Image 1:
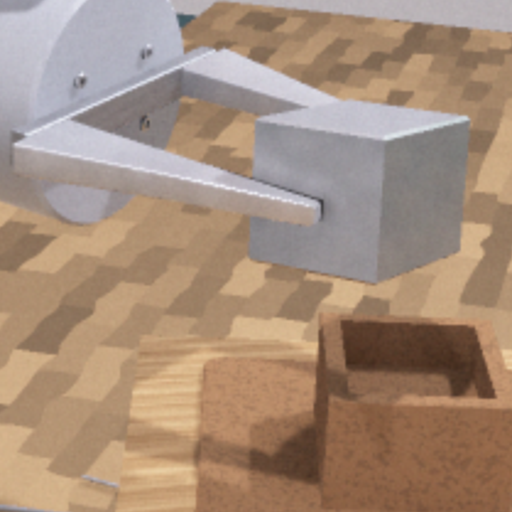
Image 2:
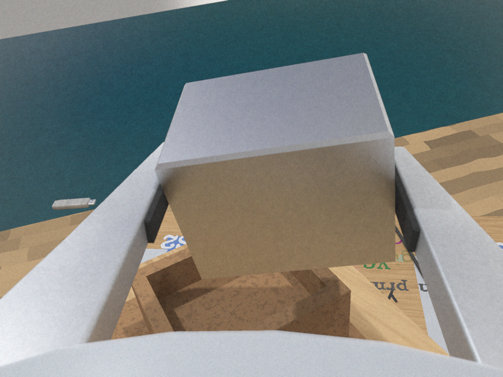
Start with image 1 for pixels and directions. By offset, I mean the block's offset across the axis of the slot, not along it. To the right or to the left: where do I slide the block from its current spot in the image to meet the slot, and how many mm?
To the right, 19.9 mm

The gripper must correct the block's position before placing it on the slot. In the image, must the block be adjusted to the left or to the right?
To the right

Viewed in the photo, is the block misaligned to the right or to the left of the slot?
Left

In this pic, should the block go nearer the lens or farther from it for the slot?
Farther

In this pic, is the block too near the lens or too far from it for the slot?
Too near

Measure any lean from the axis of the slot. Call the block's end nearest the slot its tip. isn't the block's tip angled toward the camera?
yes

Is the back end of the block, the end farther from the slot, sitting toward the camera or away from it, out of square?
Away from it
